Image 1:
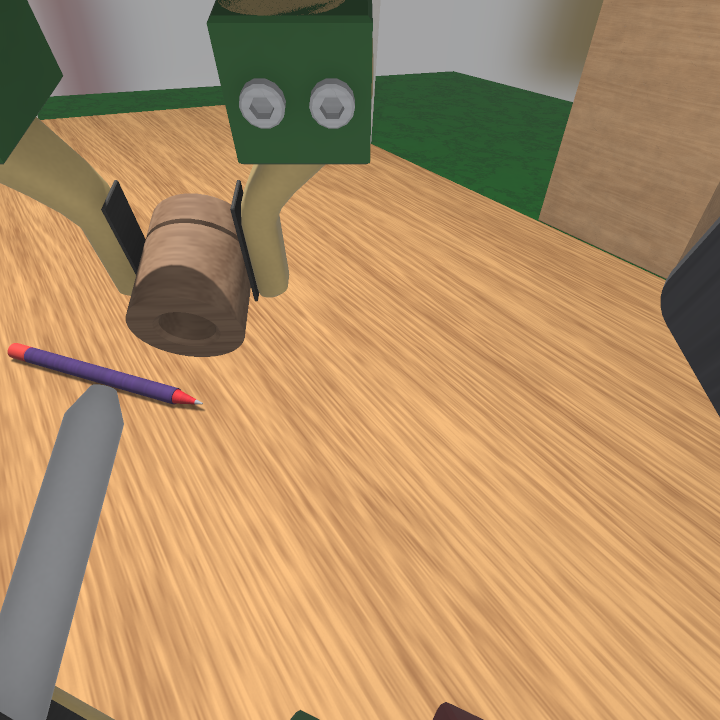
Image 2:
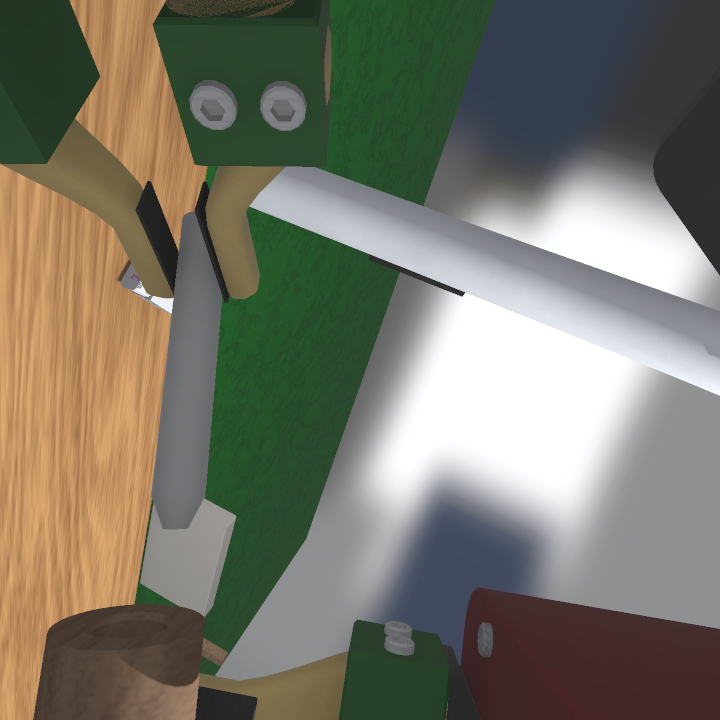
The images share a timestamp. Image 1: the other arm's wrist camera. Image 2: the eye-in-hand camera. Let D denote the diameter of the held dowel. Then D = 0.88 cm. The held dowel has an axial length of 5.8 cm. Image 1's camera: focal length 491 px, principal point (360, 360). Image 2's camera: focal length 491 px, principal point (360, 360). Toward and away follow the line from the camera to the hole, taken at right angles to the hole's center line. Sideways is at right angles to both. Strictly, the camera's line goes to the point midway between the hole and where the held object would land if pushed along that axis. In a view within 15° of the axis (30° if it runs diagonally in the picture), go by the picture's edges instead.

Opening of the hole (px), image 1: (187, 330)
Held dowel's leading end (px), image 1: (103, 389)
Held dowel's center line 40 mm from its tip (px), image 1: (21, 670)
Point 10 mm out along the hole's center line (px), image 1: (177, 380)
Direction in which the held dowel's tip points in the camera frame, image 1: [0.04, -0.90, 0.44]
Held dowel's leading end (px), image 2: (175, 528)
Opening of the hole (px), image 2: (130, 624)
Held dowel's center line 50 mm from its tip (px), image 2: (201, 260)
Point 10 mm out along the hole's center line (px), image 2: (140, 549)
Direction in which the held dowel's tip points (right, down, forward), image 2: [-0.01, 0.97, -0.26]
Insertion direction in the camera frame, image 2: [-0.04, 0.98, -0.21]
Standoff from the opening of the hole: 11 mm
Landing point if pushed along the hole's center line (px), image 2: (167, 601)
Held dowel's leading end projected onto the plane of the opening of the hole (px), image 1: (119, 330)
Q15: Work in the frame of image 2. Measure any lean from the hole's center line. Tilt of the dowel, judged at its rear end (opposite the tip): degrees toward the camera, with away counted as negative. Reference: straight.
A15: -3°
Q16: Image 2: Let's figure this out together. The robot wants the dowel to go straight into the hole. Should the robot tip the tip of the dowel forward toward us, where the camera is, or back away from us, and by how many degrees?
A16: Back away from us, 3 degrees.
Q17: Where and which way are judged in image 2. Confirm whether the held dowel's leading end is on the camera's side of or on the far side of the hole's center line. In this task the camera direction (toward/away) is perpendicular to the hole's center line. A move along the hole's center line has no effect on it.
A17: Far side
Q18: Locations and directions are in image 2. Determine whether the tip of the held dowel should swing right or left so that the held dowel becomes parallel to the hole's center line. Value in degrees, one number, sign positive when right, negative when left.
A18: -1
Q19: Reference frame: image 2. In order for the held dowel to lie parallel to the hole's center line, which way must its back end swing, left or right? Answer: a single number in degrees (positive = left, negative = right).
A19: -1
